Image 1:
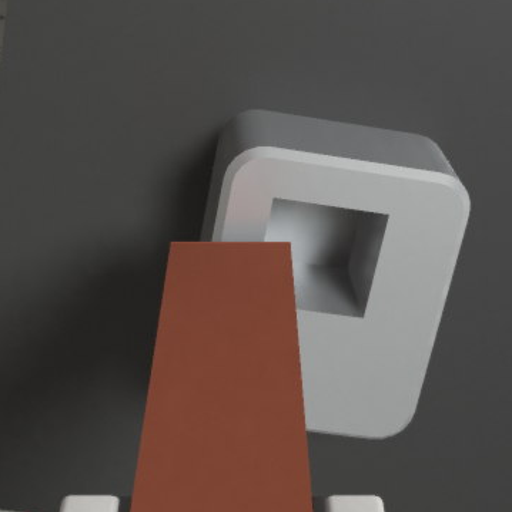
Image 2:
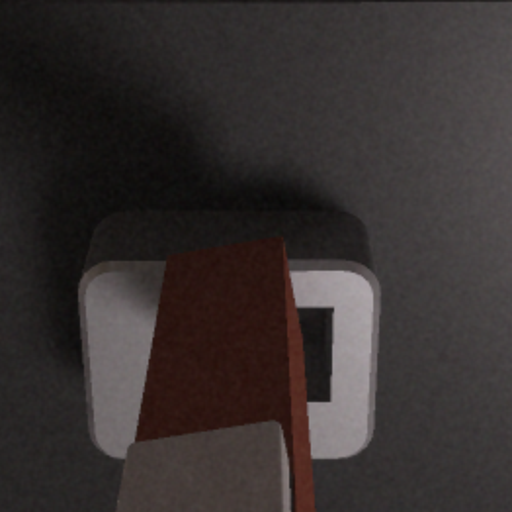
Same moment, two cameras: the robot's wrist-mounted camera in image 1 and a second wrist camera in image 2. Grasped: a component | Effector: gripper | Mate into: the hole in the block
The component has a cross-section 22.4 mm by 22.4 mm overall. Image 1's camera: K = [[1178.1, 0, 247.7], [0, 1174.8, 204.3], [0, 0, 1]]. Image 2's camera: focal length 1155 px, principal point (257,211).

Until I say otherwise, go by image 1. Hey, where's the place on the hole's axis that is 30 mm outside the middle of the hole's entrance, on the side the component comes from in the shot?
(340,334)

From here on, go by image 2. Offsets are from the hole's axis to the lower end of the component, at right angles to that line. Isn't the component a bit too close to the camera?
Yes

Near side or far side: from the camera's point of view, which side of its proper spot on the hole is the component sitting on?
Near side

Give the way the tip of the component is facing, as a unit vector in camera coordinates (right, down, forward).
[0.00, -0.37, 0.93]

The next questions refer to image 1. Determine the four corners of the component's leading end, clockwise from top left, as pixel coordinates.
(170,242), (290,242), (288,347), (173,347)

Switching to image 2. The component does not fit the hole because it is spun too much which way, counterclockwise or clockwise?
counterclockwise

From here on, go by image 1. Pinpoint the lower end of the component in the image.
(231,295)

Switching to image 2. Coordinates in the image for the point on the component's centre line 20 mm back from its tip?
(233,347)

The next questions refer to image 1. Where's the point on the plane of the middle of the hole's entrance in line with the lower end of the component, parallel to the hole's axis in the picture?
(229,285)

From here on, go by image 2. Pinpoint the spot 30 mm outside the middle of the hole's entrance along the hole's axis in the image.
(279,446)

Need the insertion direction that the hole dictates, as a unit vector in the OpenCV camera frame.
[0.00, -0.43, 0.90]

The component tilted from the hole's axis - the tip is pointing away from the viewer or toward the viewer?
away

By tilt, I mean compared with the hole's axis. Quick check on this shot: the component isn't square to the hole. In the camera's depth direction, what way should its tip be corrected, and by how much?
Toward the camera, 4°

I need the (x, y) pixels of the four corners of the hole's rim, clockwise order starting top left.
(220,307), (333,307), (330,402), (222,402)

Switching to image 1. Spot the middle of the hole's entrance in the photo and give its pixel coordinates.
(319,259)

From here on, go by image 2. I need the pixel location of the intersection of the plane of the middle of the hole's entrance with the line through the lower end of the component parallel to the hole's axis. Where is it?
(236,286)

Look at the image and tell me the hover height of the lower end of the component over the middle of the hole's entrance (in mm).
5

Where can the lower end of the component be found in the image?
(235,297)

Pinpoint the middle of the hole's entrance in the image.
(276,355)

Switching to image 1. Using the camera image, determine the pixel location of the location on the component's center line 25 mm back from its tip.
(229,360)

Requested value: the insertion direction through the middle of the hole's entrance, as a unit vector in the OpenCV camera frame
[-0.06, -0.38, 0.92]
